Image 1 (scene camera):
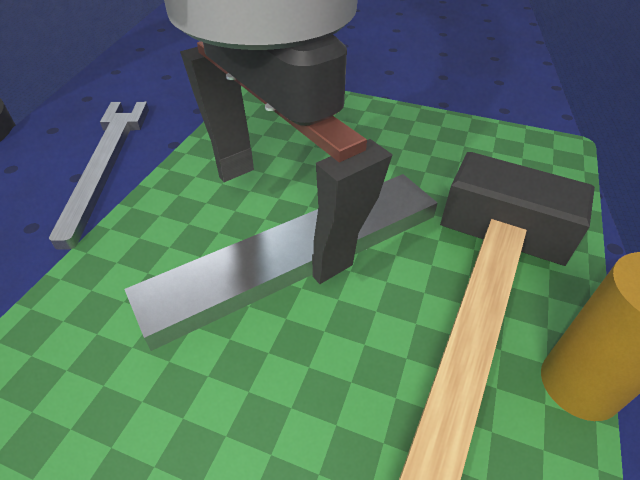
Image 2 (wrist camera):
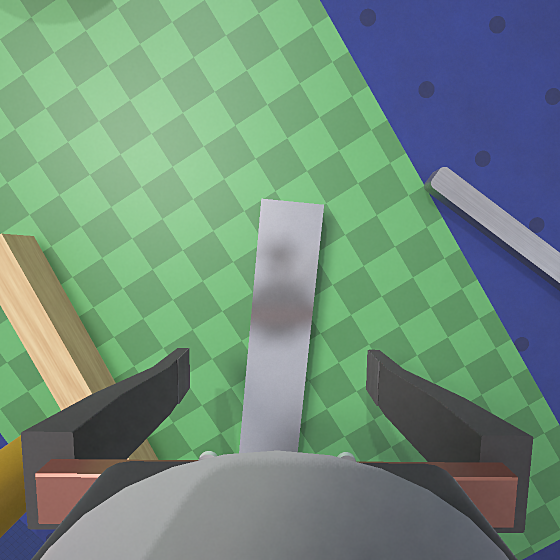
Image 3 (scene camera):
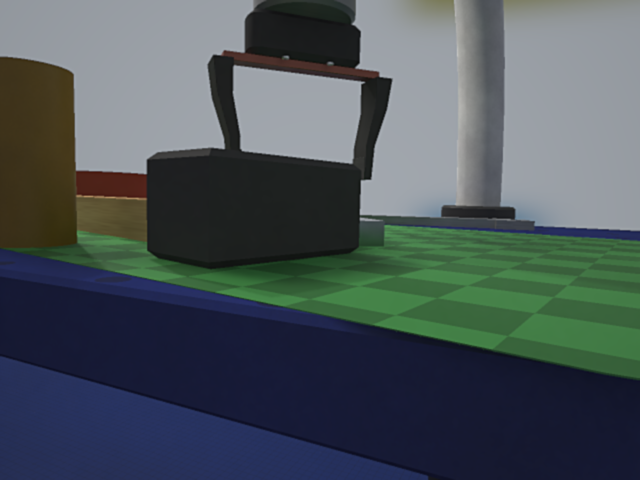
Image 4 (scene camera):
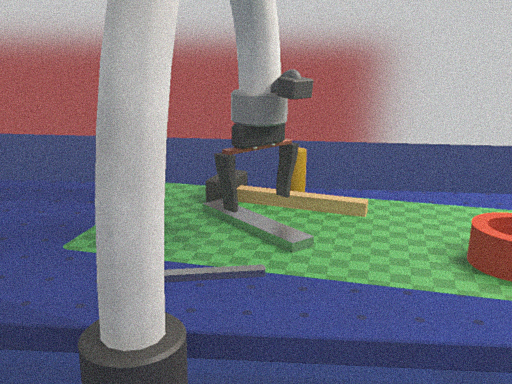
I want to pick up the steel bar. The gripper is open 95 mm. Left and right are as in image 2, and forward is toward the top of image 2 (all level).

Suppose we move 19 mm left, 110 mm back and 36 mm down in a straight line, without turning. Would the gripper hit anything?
Yes
